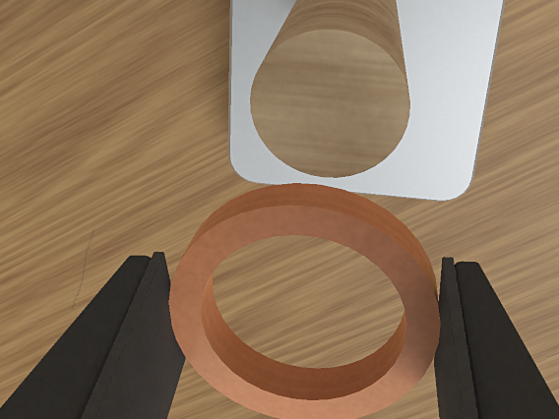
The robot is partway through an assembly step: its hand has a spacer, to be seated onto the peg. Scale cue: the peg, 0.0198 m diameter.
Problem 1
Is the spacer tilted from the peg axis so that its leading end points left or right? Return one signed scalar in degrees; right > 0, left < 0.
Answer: 1.6
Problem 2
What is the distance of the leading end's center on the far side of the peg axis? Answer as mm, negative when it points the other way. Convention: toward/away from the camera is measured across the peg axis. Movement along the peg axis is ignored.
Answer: 19
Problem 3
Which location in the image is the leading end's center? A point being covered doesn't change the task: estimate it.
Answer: (308, 293)
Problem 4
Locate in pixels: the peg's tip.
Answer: (329, 107)
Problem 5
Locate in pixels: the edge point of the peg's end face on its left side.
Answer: (250, 93)
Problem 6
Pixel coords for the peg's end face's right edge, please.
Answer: (408, 120)
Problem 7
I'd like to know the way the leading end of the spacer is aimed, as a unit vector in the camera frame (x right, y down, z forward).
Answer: [0.08, -0.36, 0.93]
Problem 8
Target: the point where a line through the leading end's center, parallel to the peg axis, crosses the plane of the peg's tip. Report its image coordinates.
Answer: (317, 236)
